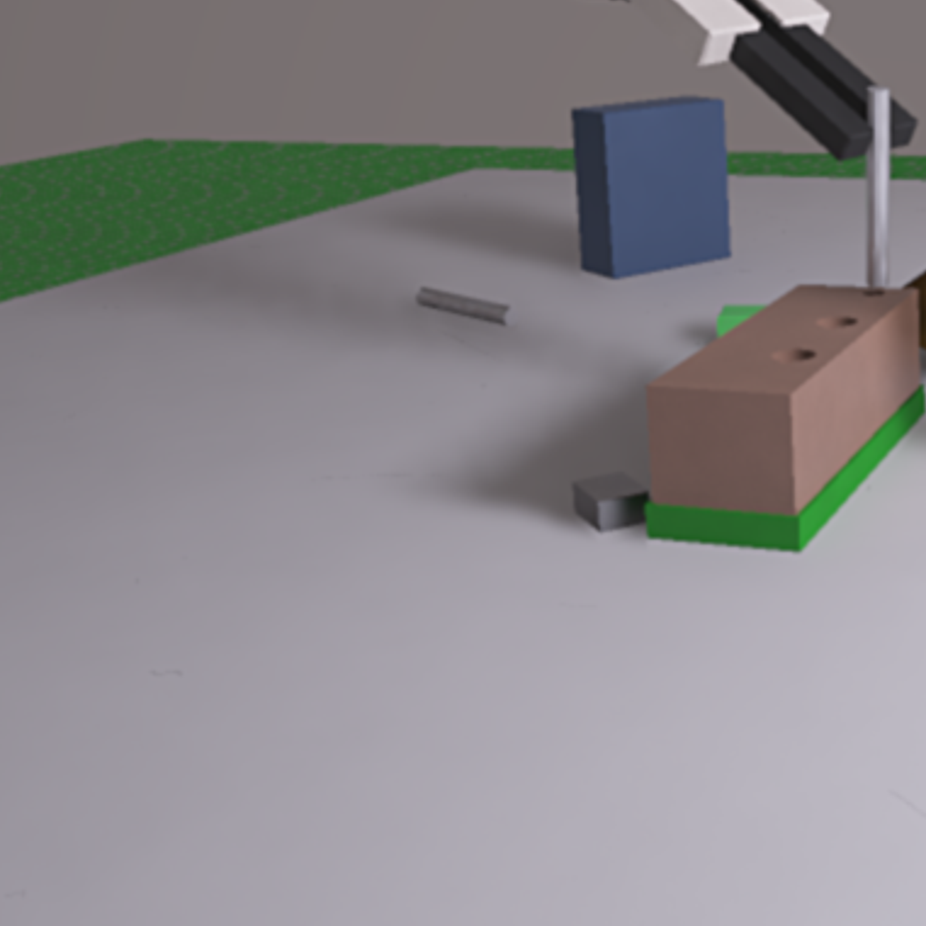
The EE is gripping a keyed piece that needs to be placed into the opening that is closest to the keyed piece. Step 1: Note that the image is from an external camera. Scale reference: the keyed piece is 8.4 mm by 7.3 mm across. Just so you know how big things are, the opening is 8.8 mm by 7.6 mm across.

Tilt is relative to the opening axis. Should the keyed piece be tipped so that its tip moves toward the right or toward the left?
Its tip should move toward the right.
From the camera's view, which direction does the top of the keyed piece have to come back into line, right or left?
Left
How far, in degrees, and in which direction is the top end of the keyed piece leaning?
2° to the right
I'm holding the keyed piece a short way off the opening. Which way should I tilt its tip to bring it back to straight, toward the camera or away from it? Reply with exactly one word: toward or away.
toward
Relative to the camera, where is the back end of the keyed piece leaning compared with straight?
Toward the camera
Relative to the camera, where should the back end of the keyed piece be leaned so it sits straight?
Away from the camera
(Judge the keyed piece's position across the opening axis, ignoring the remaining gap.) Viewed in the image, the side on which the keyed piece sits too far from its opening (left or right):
Right
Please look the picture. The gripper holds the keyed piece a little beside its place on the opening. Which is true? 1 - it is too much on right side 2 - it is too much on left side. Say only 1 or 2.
1
